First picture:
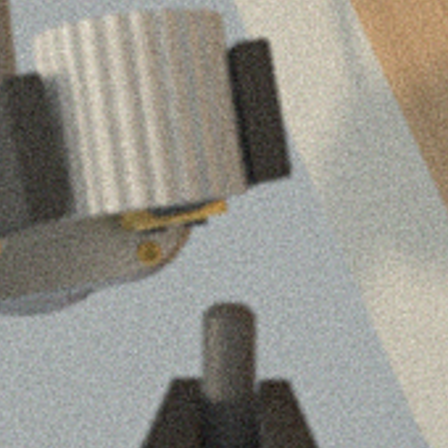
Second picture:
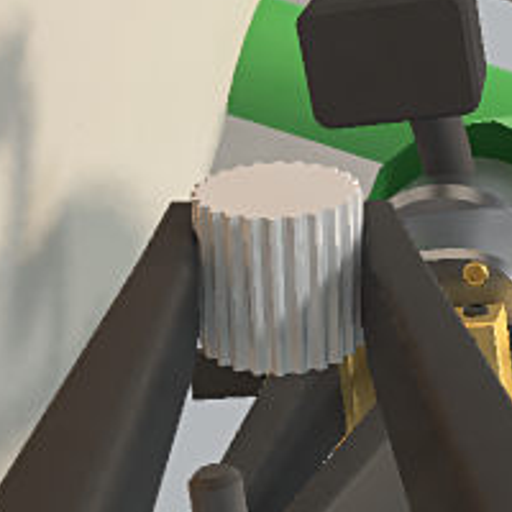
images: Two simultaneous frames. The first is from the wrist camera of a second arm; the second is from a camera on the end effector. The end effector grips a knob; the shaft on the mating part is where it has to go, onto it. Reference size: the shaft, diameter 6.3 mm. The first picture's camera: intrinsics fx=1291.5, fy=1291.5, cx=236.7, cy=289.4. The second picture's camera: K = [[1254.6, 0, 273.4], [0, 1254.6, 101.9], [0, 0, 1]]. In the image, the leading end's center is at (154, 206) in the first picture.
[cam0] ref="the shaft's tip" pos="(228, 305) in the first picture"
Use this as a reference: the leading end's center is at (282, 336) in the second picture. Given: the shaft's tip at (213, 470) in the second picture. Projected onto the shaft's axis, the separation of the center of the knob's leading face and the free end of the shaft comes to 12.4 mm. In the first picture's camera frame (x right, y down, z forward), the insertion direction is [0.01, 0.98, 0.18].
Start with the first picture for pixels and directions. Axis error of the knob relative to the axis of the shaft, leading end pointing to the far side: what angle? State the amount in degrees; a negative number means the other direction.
-7
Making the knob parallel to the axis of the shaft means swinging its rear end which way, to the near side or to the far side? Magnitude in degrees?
Near side, 7°
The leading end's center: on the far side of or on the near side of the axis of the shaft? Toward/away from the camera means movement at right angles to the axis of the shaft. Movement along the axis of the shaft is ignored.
Near side
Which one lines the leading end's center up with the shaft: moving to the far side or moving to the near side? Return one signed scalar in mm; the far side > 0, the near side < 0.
9.3
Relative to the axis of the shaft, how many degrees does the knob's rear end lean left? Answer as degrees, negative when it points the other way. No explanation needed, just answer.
8
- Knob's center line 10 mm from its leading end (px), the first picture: (140, 111)
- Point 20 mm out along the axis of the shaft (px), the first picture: (227, 127)
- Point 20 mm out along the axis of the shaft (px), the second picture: (186, 303)
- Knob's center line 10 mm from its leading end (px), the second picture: (278, 258)
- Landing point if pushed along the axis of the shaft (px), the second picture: (296, 434)
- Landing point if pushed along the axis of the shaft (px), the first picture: (156, 322)
